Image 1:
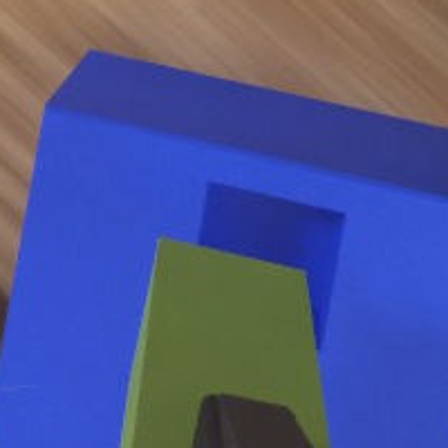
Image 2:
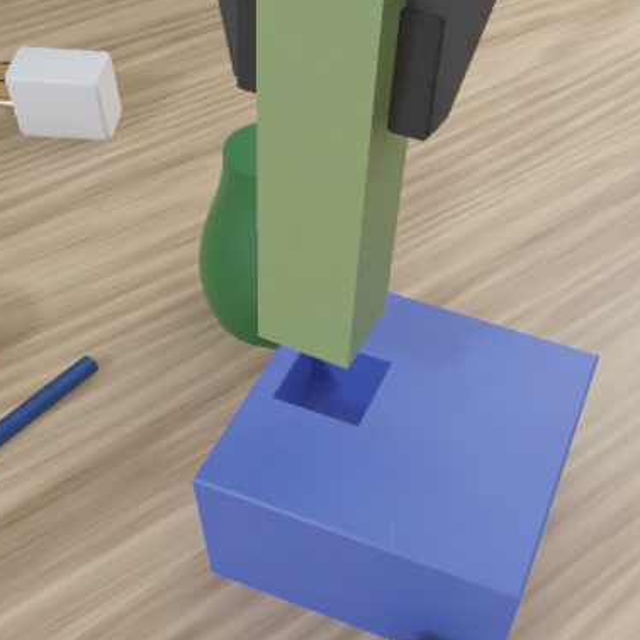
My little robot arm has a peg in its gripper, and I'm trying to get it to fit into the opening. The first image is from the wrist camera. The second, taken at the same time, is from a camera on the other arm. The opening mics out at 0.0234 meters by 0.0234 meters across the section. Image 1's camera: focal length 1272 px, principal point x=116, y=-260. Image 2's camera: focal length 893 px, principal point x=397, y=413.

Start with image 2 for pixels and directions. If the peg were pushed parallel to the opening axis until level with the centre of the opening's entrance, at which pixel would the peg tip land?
x=324, y=395
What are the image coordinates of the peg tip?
x=323, y=323
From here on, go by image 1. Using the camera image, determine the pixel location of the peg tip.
x=216, y=324
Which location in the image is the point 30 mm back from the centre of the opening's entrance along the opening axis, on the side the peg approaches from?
x=255, y=345
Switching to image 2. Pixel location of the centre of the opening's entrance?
x=333, y=378
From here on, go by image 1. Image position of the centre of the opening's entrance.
x=263, y=266
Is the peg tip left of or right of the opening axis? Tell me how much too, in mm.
Left, 6.0 mm
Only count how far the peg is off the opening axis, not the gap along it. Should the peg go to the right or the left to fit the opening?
It should go to the right.
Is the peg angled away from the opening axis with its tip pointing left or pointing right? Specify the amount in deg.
Left, 4 degrees
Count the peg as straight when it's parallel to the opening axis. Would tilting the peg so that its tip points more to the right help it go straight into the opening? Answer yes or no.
yes
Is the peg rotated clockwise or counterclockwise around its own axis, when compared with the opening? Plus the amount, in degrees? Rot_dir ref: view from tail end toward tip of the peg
Clockwise, 1 degree
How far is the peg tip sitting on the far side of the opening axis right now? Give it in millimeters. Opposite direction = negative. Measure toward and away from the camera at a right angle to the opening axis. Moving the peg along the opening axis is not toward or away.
-0.1
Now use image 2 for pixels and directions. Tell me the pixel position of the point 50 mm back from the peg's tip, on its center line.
x=336, y=129
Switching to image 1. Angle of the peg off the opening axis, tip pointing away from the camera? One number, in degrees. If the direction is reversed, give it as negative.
-2
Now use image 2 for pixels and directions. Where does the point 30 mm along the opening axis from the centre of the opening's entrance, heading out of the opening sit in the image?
x=333, y=294
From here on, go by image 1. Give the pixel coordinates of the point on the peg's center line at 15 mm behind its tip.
x=216, y=377
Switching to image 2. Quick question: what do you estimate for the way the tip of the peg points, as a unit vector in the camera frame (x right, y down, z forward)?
[-0.11, 0.67, 0.74]
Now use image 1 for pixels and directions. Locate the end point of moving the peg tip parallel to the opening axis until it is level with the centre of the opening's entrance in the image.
x=229, y=258
